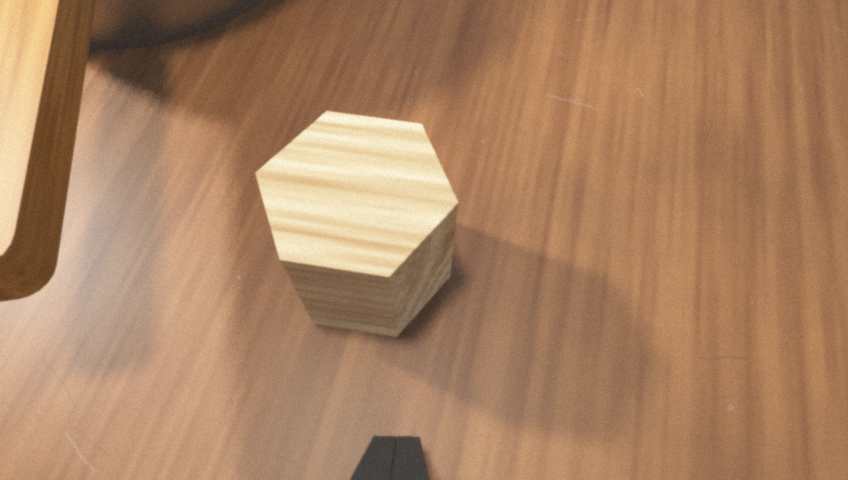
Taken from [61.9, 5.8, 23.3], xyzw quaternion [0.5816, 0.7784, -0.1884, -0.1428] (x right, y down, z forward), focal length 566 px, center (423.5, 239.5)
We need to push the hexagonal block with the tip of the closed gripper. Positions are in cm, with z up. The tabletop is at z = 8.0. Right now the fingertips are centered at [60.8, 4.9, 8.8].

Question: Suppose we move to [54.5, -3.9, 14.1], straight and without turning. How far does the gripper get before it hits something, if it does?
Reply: About 4.5 cm

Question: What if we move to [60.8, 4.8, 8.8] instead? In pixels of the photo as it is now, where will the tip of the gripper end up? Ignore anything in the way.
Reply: [393, 469]

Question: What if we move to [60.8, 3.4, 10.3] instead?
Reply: [329, 443]
